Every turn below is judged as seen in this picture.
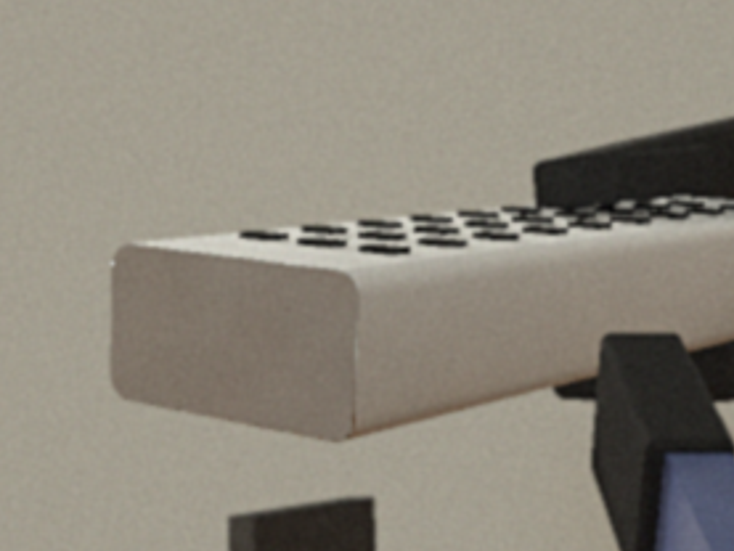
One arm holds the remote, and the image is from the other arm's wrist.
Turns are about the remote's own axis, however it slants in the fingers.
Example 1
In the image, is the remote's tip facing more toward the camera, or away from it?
Toward

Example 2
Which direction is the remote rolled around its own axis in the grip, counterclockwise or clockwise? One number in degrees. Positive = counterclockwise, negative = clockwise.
-10
